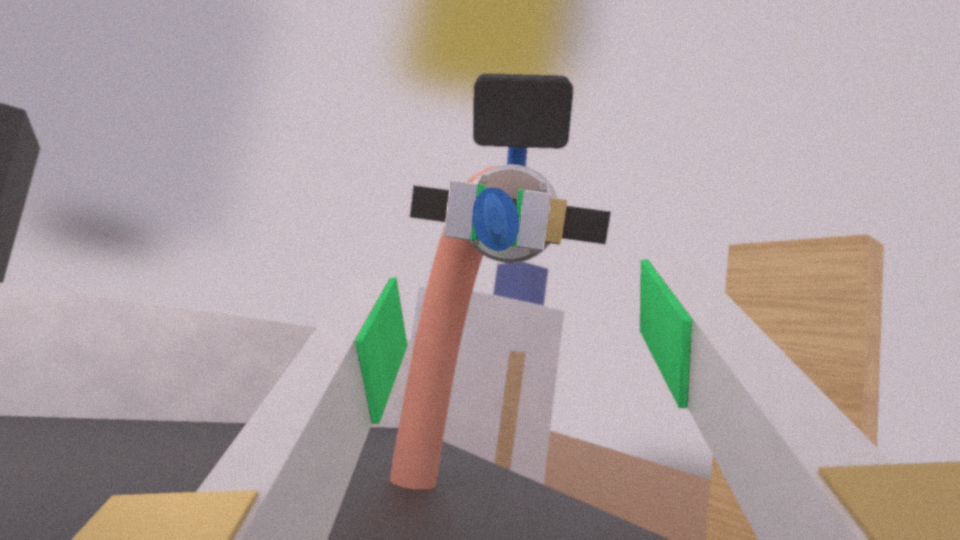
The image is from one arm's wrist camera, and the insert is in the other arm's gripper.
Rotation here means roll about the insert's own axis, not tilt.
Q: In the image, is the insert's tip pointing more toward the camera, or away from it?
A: Toward

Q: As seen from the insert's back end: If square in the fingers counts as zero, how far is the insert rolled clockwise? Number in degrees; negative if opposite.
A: +19

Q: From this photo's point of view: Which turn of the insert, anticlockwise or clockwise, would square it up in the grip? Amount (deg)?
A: Clockwise, 19 degrees

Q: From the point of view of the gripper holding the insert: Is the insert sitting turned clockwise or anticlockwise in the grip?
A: Clockwise
